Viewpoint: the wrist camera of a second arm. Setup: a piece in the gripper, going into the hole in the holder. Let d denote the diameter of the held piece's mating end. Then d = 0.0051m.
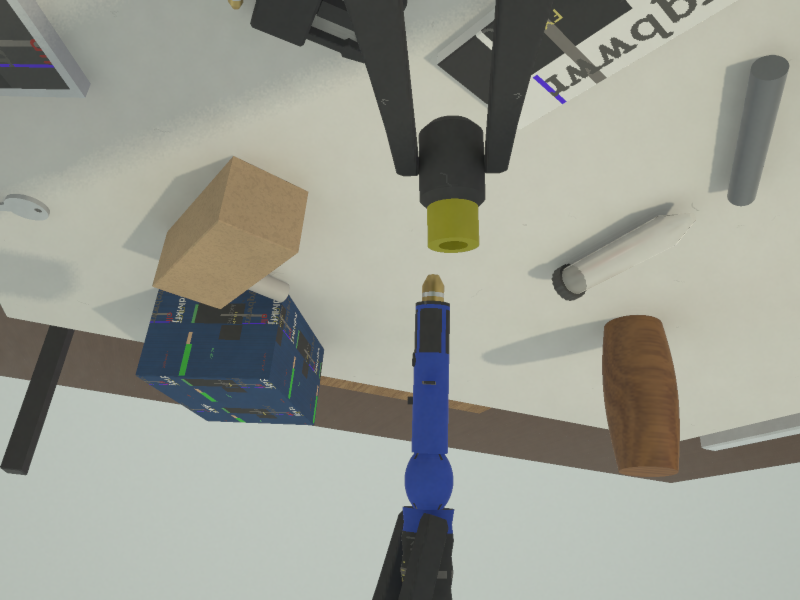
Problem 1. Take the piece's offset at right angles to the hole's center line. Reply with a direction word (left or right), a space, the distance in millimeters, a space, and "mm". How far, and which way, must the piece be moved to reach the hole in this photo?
right 4.3 mm
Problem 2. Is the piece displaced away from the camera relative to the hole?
Yes
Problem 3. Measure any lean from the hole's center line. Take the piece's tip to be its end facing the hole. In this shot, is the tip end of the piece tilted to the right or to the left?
It's tilted to the right.
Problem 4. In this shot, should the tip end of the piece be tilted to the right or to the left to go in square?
It should be tilted to the left.
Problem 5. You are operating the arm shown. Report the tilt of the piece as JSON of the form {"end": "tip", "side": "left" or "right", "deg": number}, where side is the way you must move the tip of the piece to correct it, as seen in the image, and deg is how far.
{"end": "tip", "side": "left", "deg": 2}
